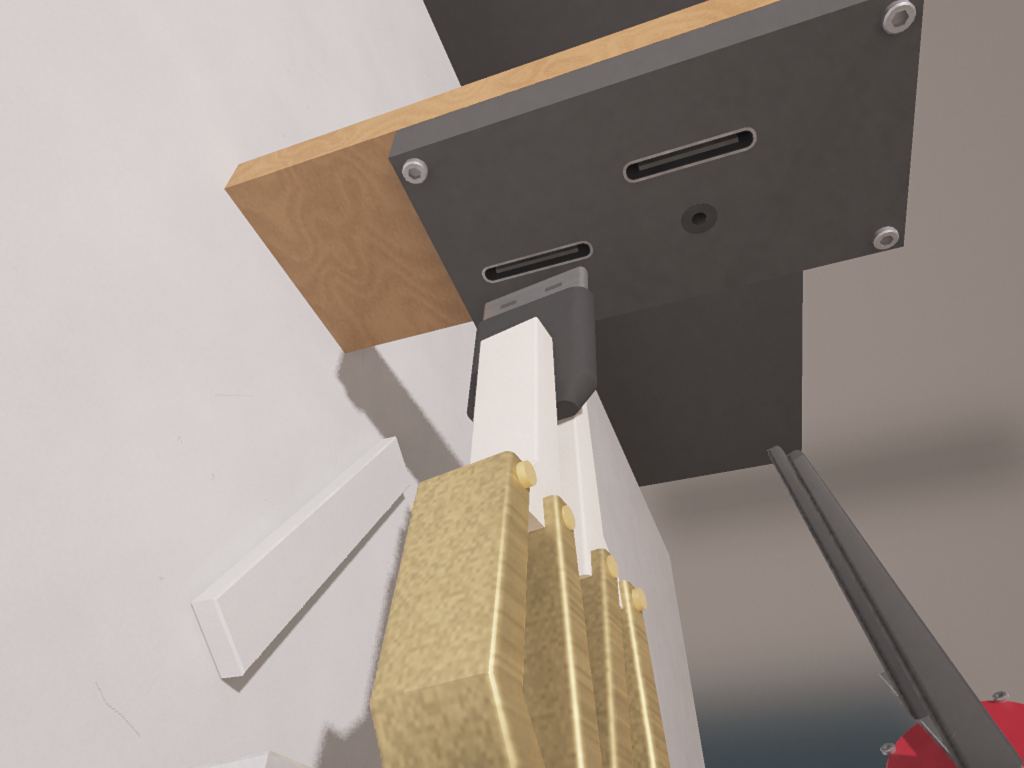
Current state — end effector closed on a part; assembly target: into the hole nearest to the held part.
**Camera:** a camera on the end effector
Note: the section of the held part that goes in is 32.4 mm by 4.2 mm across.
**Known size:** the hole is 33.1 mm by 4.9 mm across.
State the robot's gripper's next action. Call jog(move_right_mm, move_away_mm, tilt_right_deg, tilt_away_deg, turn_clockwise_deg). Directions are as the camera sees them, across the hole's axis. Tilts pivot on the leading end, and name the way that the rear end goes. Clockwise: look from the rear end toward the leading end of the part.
jog(0.6, 1.8, 2, -3, 11)
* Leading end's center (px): (534, 289)
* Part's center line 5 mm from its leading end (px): (534, 301)
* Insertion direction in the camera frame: [0.02, -0.73, 0.69]
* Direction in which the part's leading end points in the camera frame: [0.05, -0.77, 0.64]
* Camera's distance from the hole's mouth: 20.7 cm
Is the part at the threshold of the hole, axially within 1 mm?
No
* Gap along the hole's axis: 15.3 mm
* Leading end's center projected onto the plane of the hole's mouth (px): (534, 257)
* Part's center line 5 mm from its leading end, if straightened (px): (534, 301)
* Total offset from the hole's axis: 1.9 mm
